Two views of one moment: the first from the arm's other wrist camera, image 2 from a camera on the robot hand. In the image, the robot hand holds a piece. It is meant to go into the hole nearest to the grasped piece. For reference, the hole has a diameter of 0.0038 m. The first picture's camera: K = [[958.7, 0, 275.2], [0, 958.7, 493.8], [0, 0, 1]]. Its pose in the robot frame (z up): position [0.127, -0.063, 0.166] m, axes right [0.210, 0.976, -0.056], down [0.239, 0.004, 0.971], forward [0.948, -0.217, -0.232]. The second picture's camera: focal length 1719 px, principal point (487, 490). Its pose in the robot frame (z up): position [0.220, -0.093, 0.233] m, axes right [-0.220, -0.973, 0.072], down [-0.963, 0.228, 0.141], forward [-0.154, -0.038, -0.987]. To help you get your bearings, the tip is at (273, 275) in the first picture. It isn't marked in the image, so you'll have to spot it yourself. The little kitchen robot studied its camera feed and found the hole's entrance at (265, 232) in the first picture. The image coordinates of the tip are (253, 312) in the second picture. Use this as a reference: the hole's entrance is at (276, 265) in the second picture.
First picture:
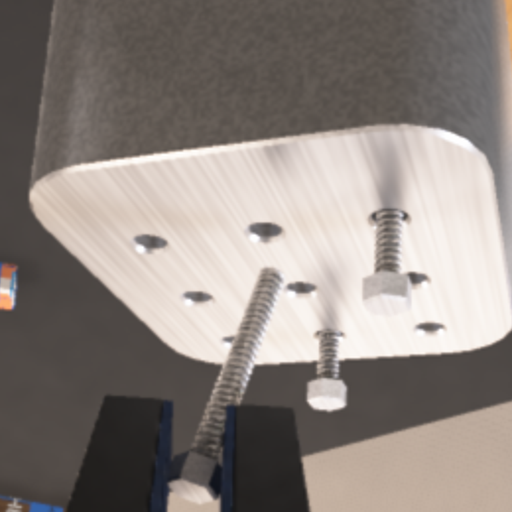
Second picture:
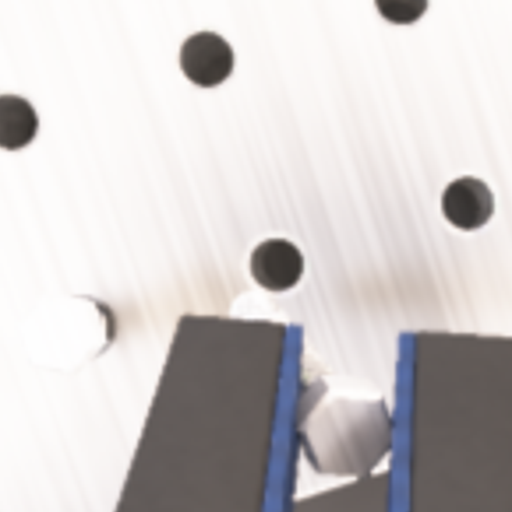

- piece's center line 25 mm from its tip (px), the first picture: (196, 476)
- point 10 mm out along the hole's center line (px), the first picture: (259, 316)
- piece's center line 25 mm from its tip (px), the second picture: (343, 426)
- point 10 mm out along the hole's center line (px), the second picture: (268, 266)
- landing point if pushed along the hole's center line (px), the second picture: (259, 309)
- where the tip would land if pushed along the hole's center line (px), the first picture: (276, 219)
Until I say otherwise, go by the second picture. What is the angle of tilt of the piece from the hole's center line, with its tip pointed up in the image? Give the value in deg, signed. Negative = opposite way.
+11.6
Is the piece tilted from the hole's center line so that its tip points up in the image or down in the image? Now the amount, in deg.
up, 11.6°
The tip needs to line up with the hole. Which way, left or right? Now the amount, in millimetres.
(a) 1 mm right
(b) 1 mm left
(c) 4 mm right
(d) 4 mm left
a
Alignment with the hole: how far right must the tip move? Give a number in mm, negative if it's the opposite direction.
+1
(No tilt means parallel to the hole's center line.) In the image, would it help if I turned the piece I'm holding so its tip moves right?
Yes
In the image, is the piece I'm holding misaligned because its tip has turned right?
No
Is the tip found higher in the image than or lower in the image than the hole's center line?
lower
